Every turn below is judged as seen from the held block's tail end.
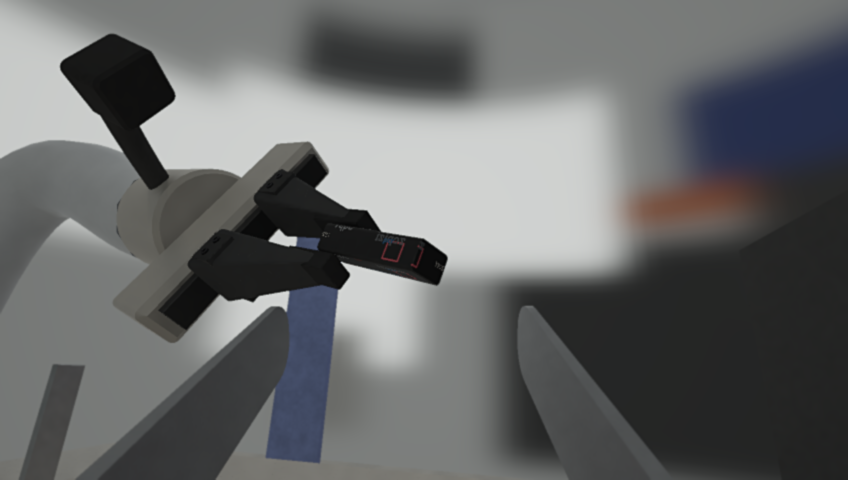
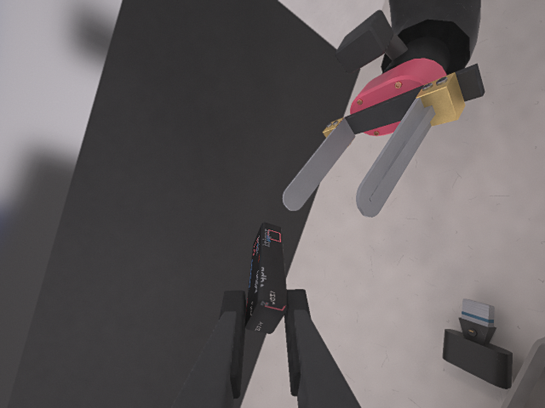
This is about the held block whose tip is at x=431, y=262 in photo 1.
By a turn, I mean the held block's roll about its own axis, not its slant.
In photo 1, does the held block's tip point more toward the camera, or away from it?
Toward
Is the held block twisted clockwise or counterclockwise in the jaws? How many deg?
20 deg clockwise
